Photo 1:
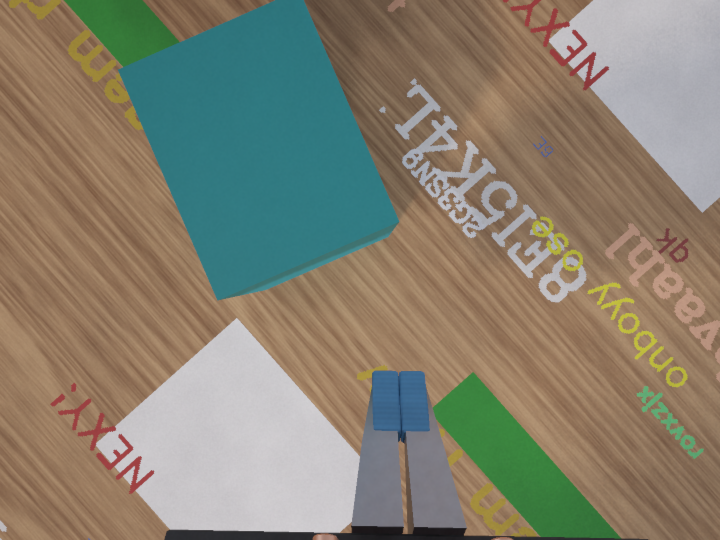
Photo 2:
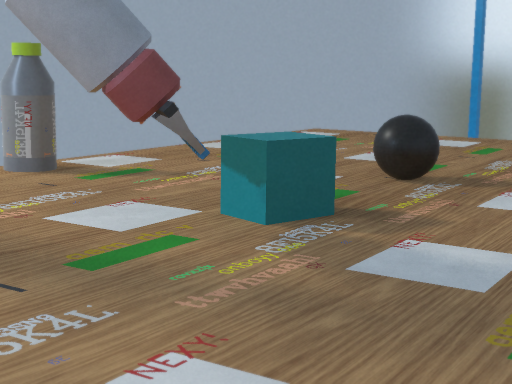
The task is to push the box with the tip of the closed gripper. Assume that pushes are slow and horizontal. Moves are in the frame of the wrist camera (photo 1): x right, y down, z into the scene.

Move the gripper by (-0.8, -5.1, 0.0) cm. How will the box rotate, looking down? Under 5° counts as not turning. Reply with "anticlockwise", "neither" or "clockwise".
anticlockwise

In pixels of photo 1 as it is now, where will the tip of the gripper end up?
(370, 201)

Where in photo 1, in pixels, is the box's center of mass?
(279, 169)

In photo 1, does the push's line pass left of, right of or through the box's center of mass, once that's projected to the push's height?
Right of it
